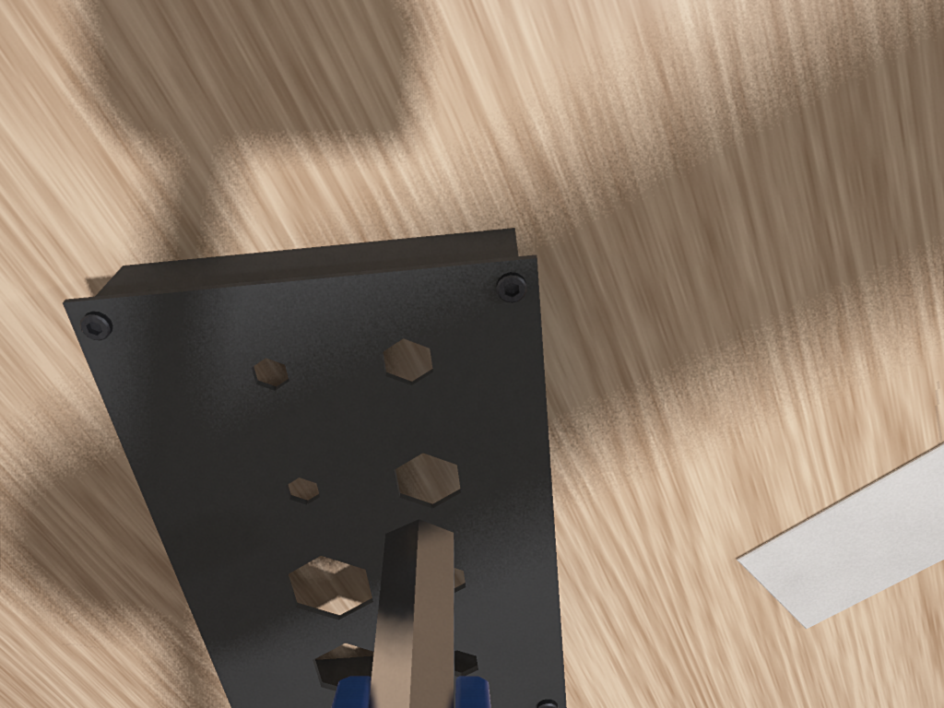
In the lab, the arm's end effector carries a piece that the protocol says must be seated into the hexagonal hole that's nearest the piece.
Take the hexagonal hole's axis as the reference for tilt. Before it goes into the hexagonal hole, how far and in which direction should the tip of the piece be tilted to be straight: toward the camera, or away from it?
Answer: 3° away from the camera
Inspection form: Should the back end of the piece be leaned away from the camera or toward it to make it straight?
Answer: The back end should be leaned 3° toward the camera.
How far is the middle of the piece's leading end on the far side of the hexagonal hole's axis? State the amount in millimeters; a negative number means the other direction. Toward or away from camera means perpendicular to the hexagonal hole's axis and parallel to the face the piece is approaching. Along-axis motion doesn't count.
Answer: -3.4
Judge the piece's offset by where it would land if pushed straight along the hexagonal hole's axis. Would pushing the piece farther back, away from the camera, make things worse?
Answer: No
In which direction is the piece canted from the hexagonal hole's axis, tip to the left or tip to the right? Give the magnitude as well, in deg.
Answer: 1 degree left
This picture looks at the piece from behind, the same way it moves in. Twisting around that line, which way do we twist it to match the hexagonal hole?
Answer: Counterclockwise.
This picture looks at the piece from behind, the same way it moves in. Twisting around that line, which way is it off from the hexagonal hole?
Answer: Clockwise.
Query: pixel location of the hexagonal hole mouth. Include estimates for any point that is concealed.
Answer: [427, 481]
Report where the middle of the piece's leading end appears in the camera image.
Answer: [420, 543]
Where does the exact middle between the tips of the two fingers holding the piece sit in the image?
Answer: [414, 691]
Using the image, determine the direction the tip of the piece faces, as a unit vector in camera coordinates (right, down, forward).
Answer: [-0.02, -0.56, 0.83]
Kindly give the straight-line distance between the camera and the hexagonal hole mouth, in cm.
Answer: 18.6 cm
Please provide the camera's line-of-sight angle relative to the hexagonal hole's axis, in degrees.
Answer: 40
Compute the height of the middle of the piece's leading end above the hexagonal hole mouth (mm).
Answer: 23.6
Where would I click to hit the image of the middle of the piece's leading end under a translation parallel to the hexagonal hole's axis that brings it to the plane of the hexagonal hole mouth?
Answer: [426, 469]
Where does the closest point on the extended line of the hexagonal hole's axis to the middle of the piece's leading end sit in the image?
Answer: [422, 556]
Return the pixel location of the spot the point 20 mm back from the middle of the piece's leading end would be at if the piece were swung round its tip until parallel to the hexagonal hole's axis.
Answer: [414, 622]
